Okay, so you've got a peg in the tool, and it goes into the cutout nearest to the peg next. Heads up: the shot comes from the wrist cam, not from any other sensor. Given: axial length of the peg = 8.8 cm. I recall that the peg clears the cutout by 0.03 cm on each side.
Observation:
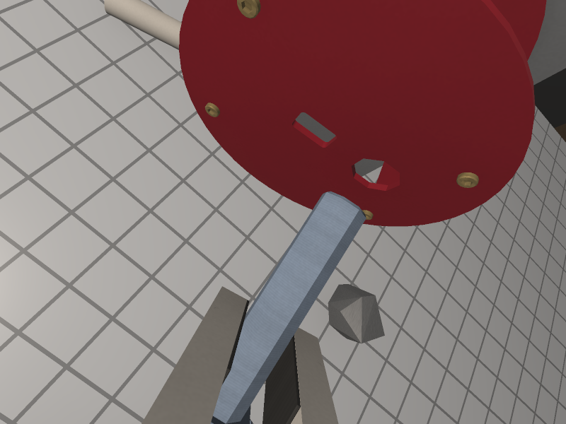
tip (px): (345, 203)
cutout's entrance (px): (375, 175)
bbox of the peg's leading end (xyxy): [327, 191, 363, 214]
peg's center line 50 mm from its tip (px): (243, 365)
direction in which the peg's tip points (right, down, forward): [0.54, -0.84, 0.08]
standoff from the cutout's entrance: 11.3 mm
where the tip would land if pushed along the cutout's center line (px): (358, 170)
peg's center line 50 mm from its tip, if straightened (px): (264, 402)
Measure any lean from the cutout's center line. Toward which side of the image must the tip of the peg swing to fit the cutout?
Left
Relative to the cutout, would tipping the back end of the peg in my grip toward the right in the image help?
Yes
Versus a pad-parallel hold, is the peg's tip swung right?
yes
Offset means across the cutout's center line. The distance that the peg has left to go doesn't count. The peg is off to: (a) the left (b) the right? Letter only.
a
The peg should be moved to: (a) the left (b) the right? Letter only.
b
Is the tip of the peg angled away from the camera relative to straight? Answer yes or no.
no
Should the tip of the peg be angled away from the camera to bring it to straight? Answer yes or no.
yes
